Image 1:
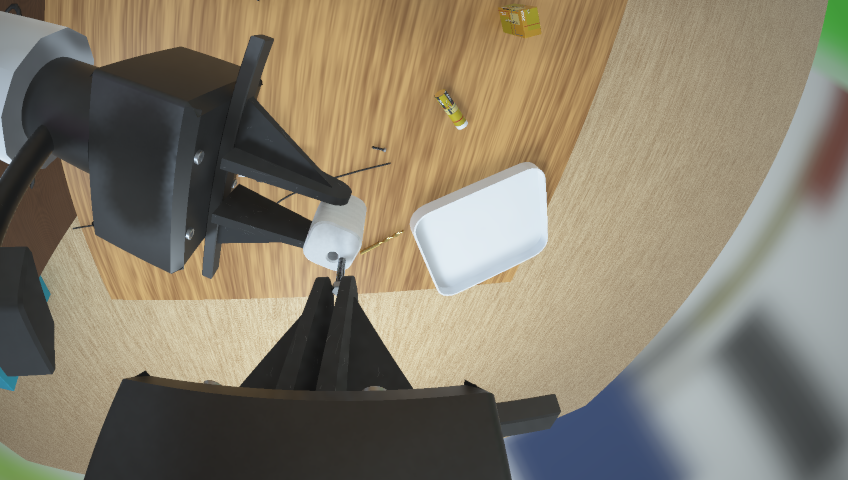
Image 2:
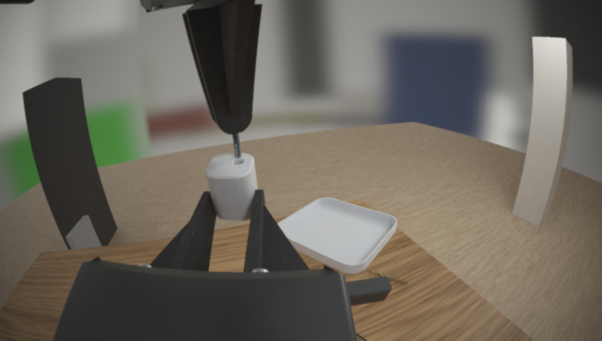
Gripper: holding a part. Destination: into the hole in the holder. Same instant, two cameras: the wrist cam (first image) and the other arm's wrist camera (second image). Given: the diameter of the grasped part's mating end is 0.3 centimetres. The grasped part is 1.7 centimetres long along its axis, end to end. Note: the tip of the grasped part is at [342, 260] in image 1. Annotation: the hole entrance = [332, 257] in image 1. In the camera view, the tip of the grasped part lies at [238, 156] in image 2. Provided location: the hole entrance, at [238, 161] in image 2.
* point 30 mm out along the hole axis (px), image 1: [320, 316]
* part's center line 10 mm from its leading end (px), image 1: [340, 278]
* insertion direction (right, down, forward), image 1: [-0.07, -0.58, 0.81]
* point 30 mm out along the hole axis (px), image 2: [228, 95]
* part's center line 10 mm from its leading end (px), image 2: [235, 136]
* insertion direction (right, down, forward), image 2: [0.00, 0.82, 0.57]
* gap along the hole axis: 0.2 mm
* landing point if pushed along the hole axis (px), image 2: [238, 157]
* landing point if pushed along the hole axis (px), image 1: [342, 259]
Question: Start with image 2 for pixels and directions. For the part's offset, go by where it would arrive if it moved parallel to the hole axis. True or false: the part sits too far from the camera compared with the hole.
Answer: True
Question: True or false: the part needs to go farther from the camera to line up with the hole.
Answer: False
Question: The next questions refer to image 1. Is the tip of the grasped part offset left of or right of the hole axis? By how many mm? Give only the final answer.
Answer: right, 3.7 mm
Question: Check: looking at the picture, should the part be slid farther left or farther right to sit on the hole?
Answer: Farther left
